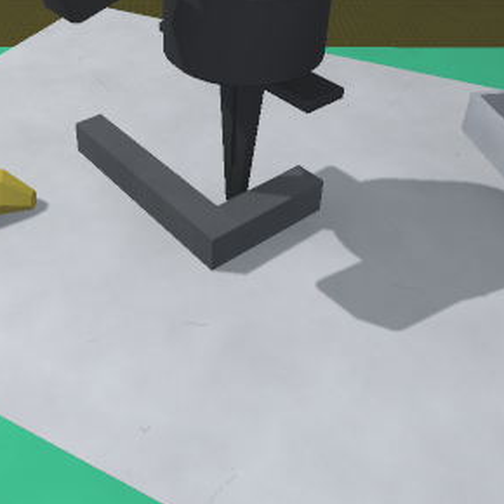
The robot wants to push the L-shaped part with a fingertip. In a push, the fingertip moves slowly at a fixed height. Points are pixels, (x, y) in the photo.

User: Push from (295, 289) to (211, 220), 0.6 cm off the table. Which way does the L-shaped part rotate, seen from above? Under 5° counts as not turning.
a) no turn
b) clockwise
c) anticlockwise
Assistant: a

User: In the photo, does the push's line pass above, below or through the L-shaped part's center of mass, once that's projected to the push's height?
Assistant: Through it

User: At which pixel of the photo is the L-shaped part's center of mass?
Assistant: (185, 190)

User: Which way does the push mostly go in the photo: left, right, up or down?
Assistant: left
